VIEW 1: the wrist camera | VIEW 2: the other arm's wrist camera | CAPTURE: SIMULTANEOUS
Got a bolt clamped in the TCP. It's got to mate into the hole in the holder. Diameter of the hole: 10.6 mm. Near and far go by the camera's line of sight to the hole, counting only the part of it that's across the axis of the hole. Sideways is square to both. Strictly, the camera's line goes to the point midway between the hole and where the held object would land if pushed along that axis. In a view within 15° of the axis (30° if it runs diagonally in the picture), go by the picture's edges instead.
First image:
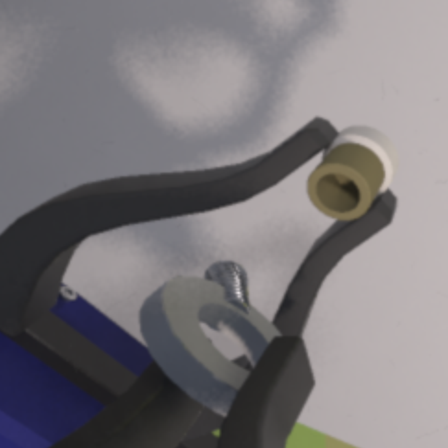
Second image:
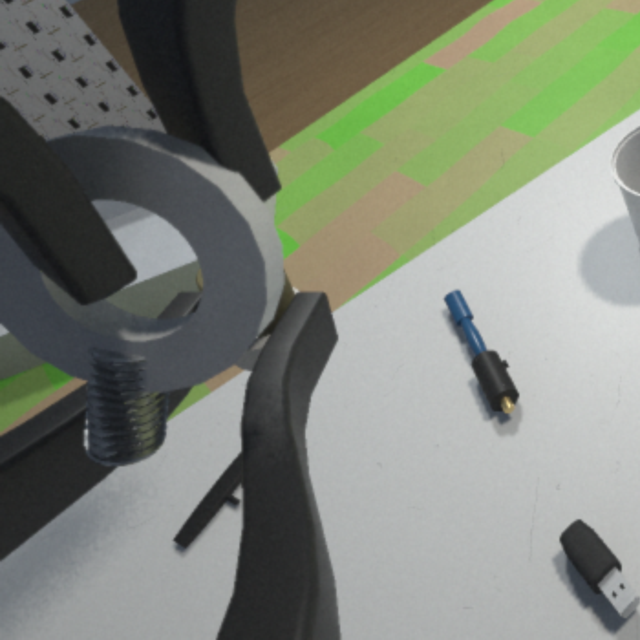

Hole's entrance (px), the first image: [338, 193]
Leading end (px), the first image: [225, 275]
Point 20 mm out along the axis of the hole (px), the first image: [308, 233]
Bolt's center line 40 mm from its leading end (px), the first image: [229, 374]
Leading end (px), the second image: [126, 444]
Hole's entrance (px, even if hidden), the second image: [237, 266]
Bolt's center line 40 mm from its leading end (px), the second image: [139, 200]
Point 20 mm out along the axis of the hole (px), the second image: [198, 188]
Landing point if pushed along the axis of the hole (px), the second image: [133, 451]
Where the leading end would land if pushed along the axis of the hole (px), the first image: [229, 271]

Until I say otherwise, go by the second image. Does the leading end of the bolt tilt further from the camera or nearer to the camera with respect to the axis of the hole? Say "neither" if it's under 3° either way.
Nearer

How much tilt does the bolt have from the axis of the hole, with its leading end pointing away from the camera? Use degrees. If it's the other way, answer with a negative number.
-4.1

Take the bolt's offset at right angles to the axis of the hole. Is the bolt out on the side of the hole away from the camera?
No

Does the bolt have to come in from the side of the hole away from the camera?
No

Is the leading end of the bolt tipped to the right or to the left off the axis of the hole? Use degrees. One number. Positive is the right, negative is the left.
-25.8

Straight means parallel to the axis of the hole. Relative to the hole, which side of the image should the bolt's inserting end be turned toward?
Right
